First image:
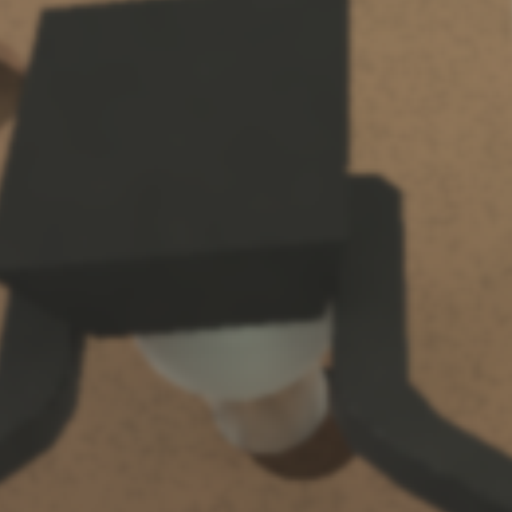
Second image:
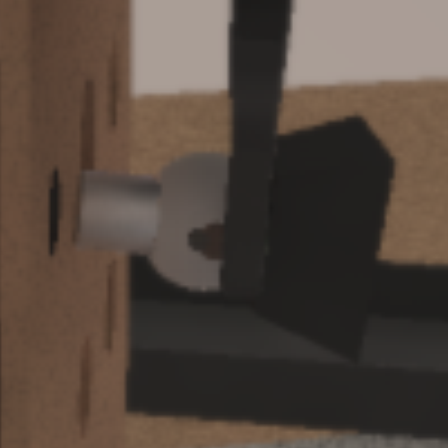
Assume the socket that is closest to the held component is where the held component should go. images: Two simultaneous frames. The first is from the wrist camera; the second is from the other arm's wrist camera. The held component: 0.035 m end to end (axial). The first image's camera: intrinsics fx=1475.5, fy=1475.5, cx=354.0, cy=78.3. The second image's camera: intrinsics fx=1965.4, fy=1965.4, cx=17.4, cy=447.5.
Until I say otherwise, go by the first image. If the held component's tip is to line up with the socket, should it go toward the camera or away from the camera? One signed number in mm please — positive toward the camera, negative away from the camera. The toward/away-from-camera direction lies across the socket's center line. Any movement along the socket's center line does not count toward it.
0

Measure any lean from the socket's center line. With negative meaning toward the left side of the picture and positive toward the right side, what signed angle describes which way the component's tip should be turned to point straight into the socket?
-9.1°

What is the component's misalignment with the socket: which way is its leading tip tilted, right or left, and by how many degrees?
Right, 9.1 degrees

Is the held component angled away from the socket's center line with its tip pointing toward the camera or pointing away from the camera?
toward

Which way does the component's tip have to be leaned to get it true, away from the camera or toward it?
Away
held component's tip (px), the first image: (272, 405)
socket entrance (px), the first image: (303, 420)
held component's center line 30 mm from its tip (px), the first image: (194, 158)
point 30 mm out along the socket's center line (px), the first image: (301, 216)
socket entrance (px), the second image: (54, 212)
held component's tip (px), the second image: (77, 208)
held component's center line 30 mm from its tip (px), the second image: (321, 232)
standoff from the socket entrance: 2 mm
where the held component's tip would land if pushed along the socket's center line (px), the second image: (56, 207)
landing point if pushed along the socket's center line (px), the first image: (272, 419)

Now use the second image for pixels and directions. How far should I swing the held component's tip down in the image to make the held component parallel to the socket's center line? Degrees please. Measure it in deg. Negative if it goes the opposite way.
3.5
